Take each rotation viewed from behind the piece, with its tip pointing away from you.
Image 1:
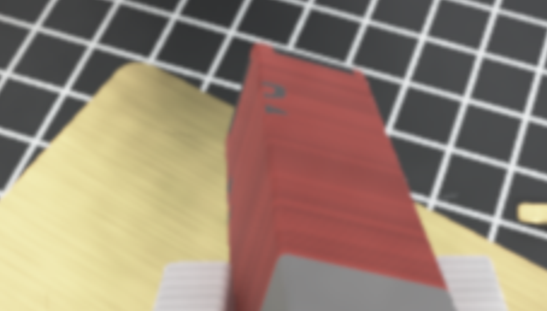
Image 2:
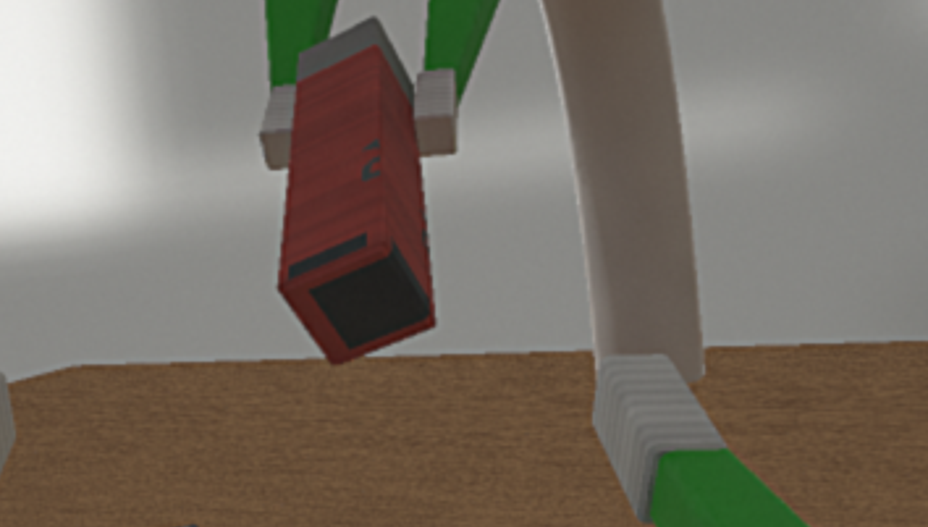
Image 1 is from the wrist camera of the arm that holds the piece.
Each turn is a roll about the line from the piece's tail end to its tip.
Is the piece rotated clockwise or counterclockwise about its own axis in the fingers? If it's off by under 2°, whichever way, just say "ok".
clockwise
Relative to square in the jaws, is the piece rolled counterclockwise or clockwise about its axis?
clockwise
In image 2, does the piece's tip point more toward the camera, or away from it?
toward
